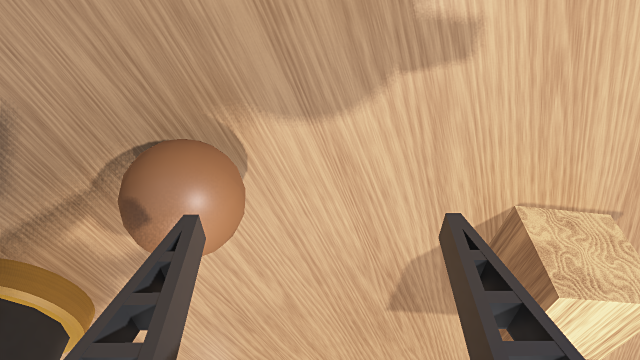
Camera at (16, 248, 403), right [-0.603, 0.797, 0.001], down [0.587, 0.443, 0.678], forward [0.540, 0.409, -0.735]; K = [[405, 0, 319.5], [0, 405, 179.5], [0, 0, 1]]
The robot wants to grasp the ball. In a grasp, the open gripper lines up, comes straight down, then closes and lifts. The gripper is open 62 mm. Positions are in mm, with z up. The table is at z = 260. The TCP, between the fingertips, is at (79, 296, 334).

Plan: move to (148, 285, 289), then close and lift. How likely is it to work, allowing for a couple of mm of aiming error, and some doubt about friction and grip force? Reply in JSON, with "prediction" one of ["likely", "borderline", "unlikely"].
{"prediction": "likely"}

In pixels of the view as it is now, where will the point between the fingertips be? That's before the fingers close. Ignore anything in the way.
(199, 220)

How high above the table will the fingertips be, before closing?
29 mm

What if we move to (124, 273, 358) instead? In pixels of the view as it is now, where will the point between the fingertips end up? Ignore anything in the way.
(139, 355)

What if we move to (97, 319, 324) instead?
(343, 258)
